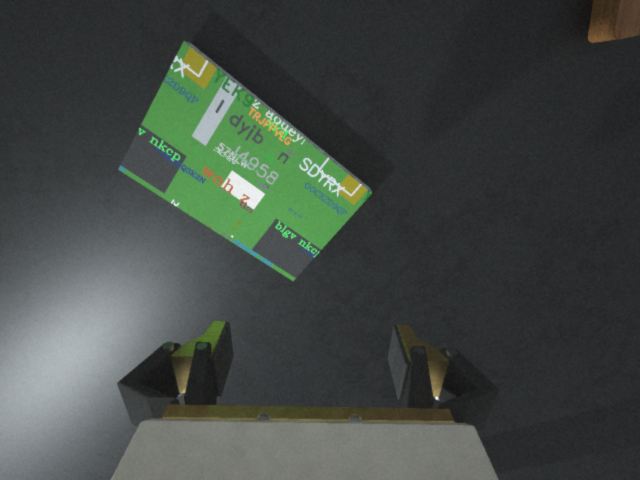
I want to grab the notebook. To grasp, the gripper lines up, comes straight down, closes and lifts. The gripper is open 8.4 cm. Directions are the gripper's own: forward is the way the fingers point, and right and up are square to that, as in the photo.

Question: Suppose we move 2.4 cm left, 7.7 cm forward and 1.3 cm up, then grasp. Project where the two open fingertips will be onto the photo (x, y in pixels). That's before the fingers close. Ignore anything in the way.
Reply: (223, 247) and (339, 250)

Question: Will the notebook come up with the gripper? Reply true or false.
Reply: false

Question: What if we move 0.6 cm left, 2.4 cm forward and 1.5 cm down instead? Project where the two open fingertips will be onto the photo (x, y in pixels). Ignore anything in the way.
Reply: (233, 328) and (369, 331)

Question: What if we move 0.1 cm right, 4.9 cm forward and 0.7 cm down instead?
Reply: (251, 294) and (375, 297)

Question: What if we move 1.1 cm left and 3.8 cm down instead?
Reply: (219, 388) and (363, 390)

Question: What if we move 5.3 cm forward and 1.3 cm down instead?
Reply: (252, 298) and (372, 300)
